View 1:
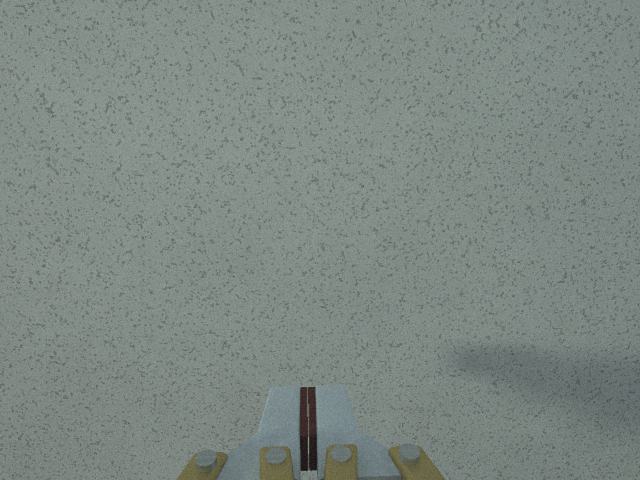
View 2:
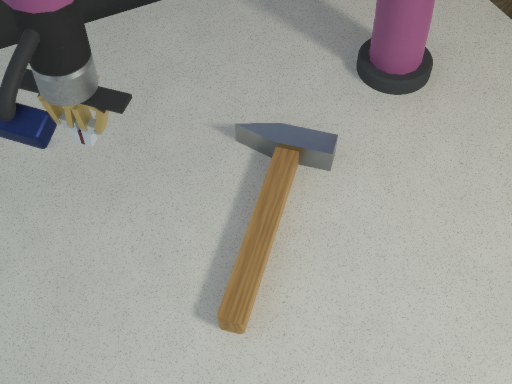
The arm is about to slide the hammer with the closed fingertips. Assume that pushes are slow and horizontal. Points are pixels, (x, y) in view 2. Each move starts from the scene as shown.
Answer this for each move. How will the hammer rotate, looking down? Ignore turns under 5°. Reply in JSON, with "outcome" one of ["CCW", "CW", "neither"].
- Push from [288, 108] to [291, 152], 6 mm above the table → {"outcome": "neither"}
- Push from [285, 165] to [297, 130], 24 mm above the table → {"outcome": "neither"}
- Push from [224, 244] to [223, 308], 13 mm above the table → {"outcome": "neither"}
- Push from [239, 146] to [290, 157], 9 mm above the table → {"outcome": "neither"}
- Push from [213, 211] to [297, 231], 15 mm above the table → {"outcome": "CCW"}
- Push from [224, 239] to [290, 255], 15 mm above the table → {"outcome": "CCW"}
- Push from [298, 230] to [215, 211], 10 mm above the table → {"outcome": "CW"}
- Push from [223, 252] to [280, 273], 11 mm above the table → {"outcome": "CCW"}
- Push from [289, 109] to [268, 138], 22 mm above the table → {"outcome": "CCW"}
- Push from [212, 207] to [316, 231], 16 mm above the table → {"outcome": "CCW"}
